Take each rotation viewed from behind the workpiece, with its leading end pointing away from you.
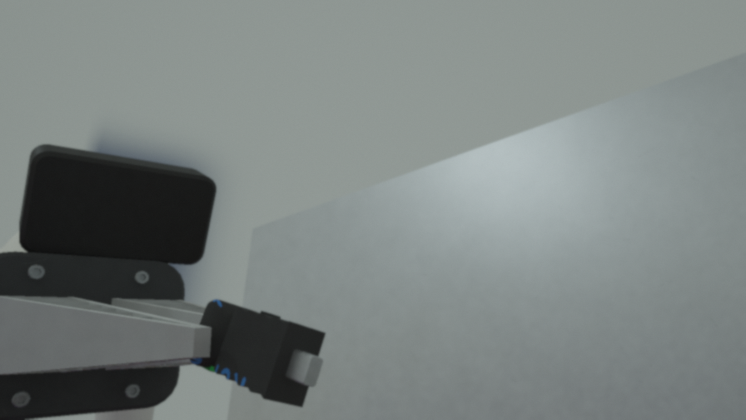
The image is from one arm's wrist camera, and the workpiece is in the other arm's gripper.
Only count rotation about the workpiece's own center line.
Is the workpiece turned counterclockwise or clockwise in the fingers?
counterclockwise
